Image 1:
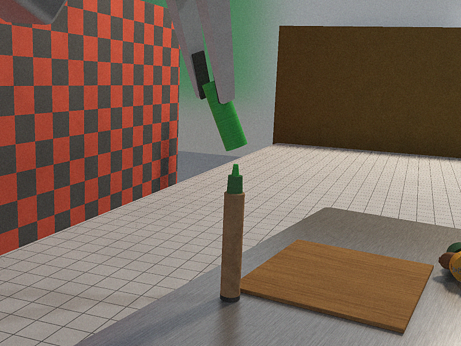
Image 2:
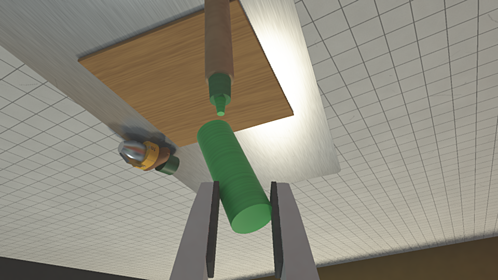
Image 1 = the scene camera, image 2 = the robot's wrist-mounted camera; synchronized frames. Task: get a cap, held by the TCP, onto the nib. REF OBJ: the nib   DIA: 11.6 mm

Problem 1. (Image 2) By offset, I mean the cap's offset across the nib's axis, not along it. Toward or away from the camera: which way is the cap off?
Toward the camera
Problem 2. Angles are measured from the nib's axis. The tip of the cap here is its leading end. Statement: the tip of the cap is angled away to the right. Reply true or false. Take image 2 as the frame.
false
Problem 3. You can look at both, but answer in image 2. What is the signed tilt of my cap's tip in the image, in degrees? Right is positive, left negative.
-16°
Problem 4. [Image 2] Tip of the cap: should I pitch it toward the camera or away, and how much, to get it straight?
Toward, 17°
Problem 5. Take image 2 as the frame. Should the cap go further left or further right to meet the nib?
right
